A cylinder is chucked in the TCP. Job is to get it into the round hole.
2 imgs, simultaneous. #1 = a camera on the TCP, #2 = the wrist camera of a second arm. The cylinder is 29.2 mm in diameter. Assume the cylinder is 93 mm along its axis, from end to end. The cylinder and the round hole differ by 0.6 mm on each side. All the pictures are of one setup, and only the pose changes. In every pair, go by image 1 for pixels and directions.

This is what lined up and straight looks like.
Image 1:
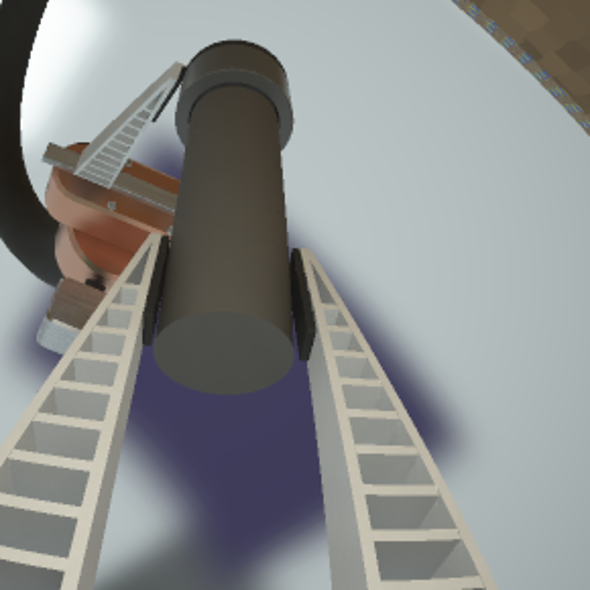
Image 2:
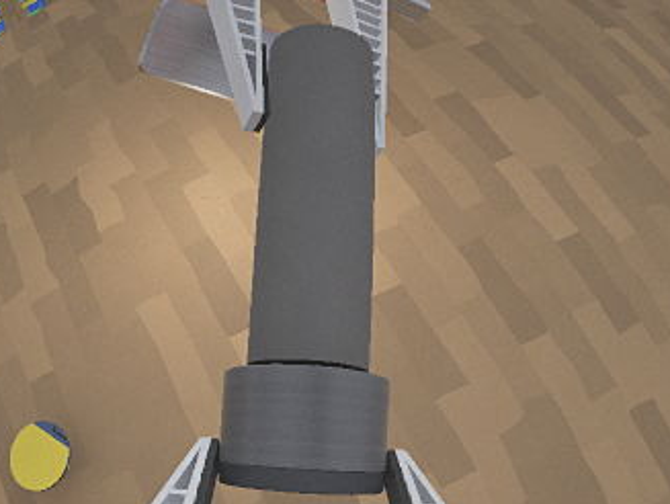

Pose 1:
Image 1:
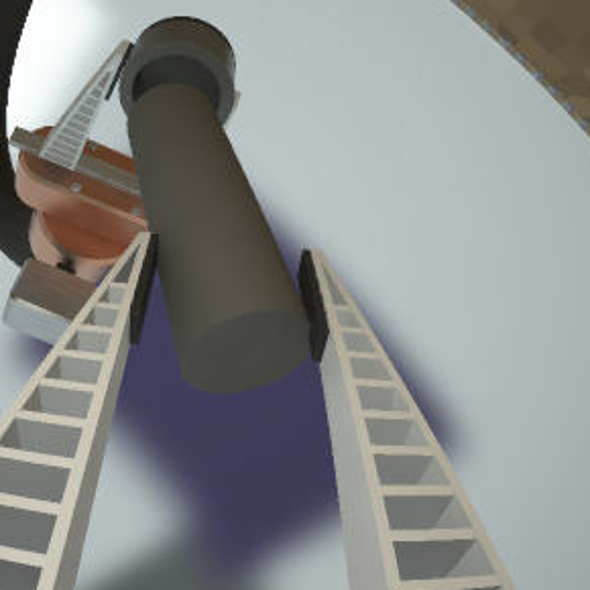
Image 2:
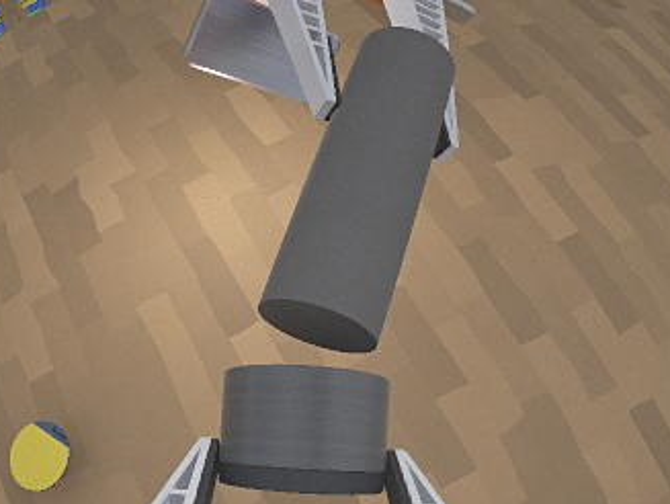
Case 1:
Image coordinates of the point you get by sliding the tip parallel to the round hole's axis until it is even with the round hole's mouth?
(174, 106)

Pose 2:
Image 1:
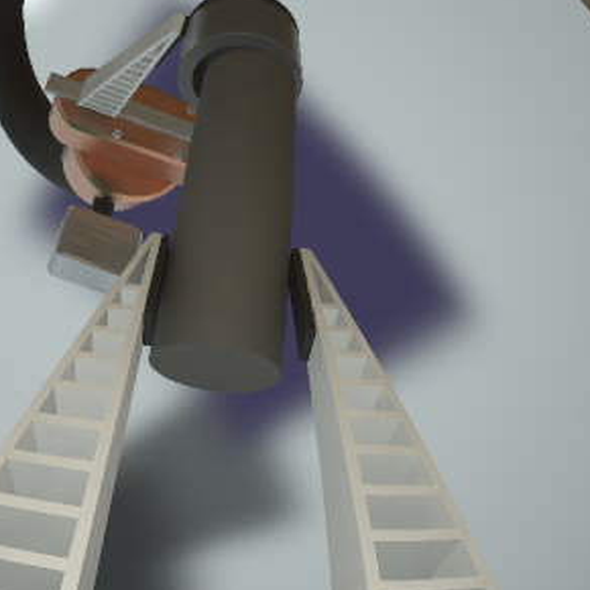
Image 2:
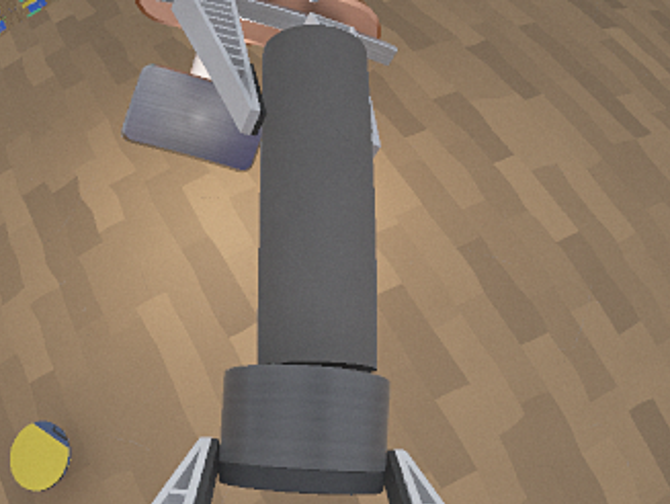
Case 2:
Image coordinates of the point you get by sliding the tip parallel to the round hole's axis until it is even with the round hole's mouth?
(249, 82)

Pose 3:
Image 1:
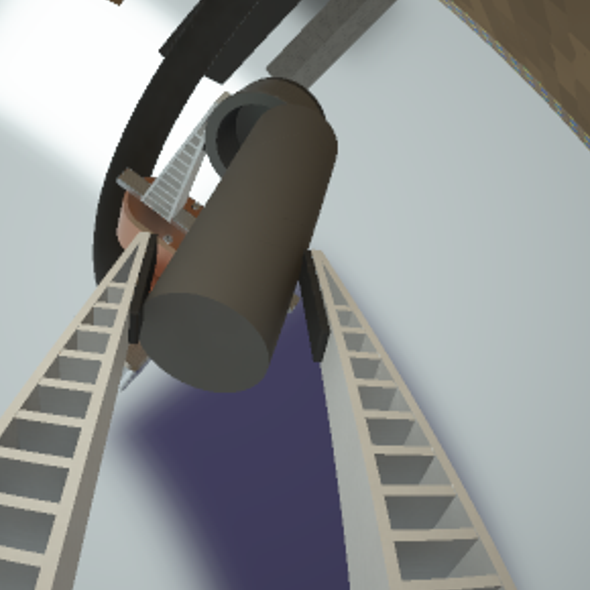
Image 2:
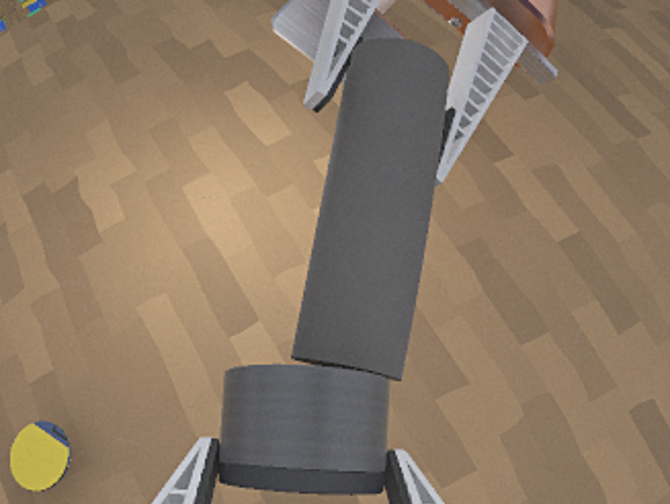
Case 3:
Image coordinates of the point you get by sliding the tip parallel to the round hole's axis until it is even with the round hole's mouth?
(297, 141)
